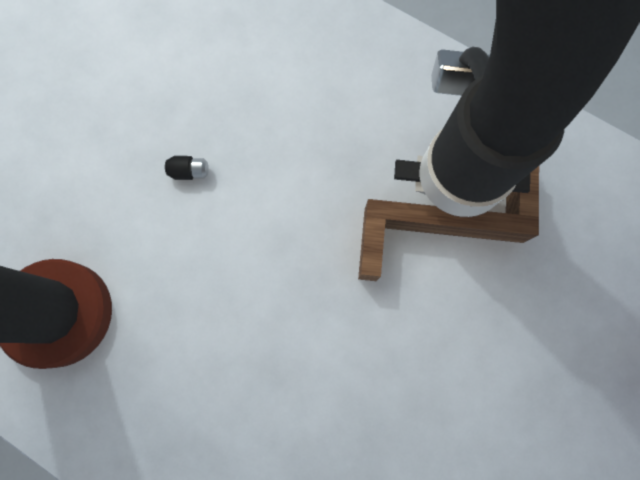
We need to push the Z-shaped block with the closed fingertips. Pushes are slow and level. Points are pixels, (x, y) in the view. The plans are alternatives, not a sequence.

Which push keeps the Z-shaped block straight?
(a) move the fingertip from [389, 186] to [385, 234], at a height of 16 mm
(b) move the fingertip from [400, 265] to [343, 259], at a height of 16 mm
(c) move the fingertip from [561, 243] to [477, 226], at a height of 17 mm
(c)

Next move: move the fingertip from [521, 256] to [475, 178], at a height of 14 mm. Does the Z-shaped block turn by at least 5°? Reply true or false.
true

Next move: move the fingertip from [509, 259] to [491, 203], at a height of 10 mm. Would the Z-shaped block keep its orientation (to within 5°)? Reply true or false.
false
